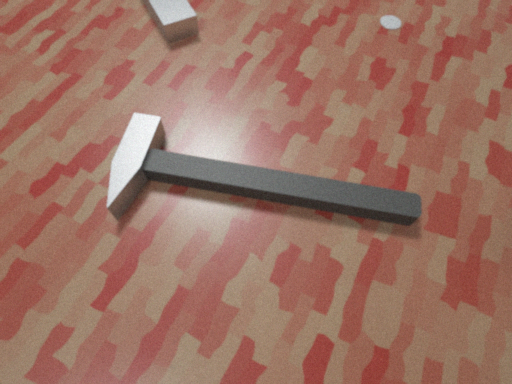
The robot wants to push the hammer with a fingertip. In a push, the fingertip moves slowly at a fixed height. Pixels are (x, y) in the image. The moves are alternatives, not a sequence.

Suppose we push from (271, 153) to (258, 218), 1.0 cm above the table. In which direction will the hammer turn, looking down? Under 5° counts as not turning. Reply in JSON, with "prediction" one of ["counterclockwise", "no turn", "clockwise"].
{"prediction": "clockwise"}

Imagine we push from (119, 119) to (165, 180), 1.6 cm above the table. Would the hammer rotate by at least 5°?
No.

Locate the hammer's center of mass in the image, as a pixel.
(155, 161)

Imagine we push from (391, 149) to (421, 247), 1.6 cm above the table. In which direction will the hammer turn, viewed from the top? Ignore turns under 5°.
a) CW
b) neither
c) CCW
a

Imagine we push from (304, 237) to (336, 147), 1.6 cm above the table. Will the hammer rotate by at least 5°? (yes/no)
yes

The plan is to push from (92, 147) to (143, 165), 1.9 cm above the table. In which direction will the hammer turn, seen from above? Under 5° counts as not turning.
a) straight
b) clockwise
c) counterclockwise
c

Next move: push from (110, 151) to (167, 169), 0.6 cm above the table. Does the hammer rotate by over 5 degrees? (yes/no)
no

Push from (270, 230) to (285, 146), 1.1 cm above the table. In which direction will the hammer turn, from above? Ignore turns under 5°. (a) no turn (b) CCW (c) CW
b

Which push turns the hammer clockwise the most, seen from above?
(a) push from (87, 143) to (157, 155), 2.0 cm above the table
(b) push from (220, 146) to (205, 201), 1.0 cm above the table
(b)

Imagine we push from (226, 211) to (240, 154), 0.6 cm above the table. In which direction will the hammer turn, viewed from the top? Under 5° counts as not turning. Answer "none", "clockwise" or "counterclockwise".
counterclockwise
